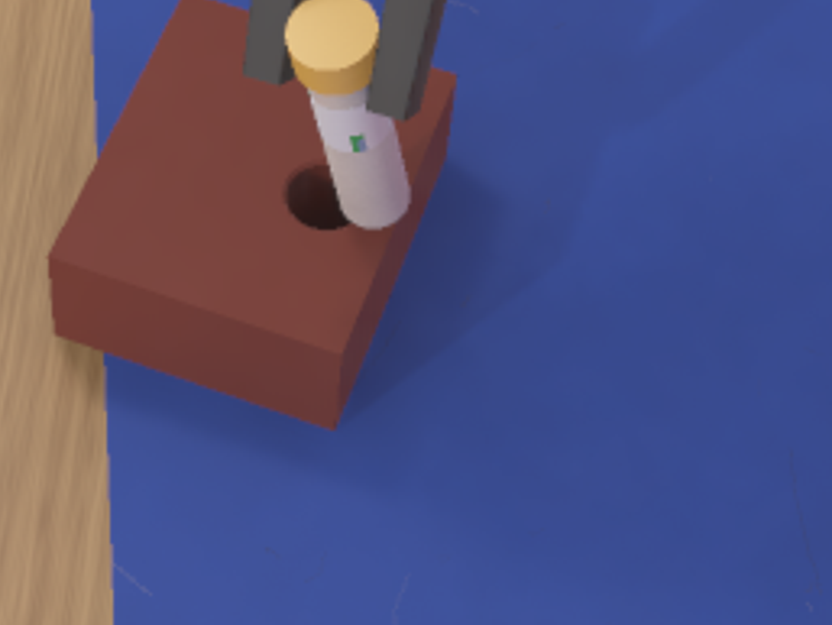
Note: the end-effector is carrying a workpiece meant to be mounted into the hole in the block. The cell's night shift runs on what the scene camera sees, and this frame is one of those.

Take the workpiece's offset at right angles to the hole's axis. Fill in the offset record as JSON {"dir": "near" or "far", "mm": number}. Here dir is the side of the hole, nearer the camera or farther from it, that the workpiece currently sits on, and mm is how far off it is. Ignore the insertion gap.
{"dir": "near", "mm": 4.1}

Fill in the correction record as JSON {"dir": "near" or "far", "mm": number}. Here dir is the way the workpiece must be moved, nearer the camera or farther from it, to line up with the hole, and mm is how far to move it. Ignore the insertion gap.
{"dir": "far", "mm": 4.1}

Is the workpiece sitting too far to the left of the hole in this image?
No

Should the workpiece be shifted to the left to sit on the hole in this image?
Yes

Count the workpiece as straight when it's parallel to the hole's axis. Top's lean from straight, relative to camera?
5.9° toward the camera.

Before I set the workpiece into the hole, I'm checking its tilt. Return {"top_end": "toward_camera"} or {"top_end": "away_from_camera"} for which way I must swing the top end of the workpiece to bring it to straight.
{"top_end": "away_from_camera"}

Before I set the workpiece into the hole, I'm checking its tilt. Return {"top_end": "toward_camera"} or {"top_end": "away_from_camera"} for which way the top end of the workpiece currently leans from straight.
{"top_end": "toward_camera"}

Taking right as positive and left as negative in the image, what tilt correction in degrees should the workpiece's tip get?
-10.3°

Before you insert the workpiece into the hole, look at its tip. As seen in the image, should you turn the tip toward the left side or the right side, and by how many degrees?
The left side, 10.3 degrees

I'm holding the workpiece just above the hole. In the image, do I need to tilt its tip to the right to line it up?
No
